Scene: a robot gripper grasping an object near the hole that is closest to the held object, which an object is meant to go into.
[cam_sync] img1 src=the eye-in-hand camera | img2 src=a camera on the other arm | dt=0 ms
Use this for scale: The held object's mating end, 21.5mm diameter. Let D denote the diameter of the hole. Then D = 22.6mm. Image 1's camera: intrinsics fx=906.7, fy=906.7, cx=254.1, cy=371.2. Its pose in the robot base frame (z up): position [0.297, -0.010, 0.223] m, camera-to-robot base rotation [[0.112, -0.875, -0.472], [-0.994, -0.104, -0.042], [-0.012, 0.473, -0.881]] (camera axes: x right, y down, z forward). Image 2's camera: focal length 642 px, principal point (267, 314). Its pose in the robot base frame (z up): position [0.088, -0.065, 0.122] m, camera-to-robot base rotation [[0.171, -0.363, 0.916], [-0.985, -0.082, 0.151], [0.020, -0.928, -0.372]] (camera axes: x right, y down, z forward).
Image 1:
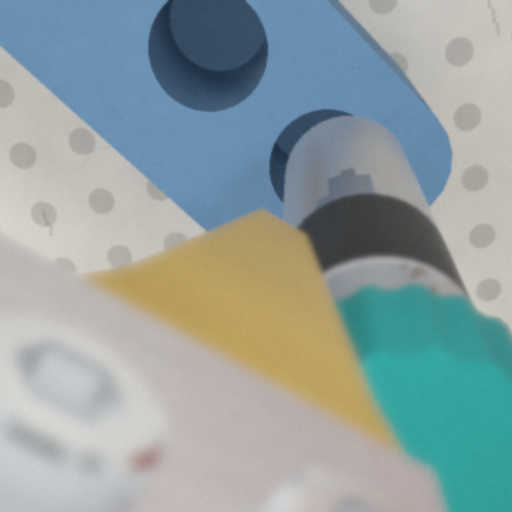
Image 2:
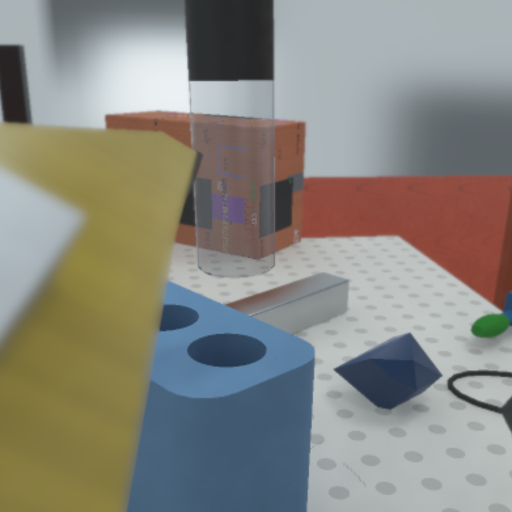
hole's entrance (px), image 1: (325, 166)
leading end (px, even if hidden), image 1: (346, 177)
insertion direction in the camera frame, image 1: [0.01, -0.47, 0.88]
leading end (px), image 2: (236, 267)
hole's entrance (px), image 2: (227, 349)
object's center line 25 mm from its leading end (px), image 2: (234, 176)
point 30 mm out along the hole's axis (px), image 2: (226, 247)
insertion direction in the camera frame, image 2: [-0.02, 0.93, 0.37]
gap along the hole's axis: 22.9 mm
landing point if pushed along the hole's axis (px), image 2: (236, 343)
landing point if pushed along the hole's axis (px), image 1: (337, 144)
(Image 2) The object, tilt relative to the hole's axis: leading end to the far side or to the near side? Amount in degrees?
near side, 2 degrees
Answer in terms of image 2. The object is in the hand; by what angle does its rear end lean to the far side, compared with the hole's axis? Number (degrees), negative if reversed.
+2
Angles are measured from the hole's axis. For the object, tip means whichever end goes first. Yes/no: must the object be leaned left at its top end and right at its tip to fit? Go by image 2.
no
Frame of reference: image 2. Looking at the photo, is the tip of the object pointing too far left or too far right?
It's pointing too far right.
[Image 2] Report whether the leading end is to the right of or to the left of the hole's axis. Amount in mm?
right, 2.7 mm
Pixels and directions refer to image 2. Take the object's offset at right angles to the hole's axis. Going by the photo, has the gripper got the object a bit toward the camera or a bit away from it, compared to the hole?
A bit away from the camera, 4.2 mm.
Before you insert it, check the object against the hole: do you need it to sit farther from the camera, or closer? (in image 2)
Closer
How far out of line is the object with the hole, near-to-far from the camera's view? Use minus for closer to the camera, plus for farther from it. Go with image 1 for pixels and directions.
-3.8 mm
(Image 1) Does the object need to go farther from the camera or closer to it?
Farther from the camera, by 3.8 mm.
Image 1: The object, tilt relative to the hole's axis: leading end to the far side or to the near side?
far side
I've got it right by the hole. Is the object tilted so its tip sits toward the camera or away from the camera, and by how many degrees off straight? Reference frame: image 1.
Tip away from the camera, 2°
